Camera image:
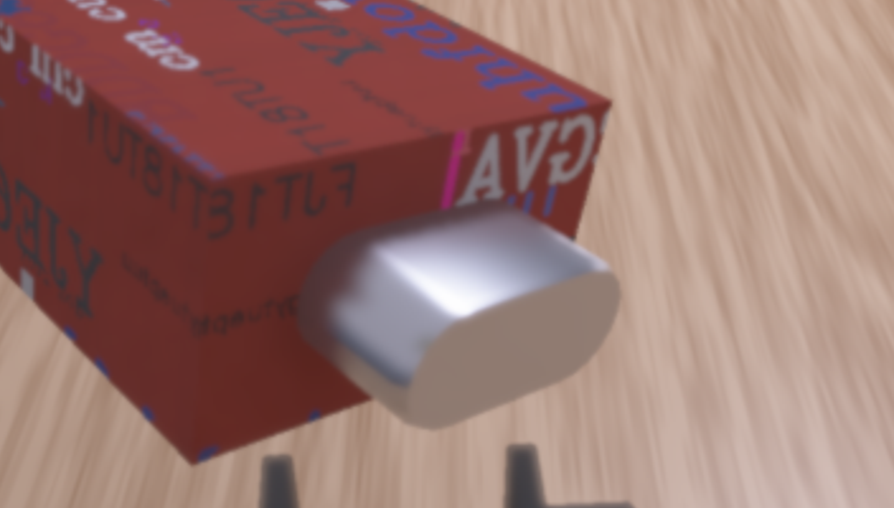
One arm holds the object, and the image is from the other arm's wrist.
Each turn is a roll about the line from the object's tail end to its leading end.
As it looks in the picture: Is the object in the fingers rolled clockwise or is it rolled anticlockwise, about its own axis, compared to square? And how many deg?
16° clockwise
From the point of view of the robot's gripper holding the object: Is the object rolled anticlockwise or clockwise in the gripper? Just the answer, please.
anticlockwise
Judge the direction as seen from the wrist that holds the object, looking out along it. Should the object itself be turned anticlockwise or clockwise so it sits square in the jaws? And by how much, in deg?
16° clockwise
